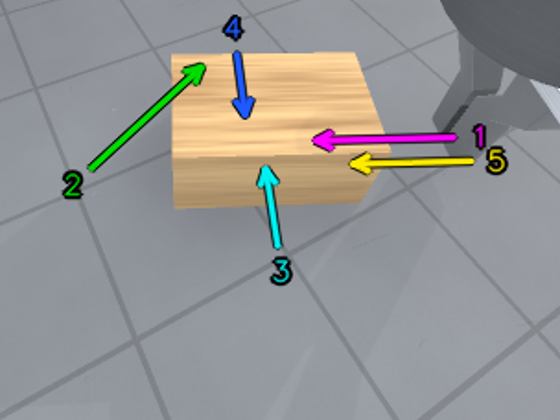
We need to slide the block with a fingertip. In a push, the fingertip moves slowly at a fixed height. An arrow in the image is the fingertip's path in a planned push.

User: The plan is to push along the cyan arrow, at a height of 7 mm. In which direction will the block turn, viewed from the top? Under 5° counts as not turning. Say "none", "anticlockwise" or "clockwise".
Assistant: none
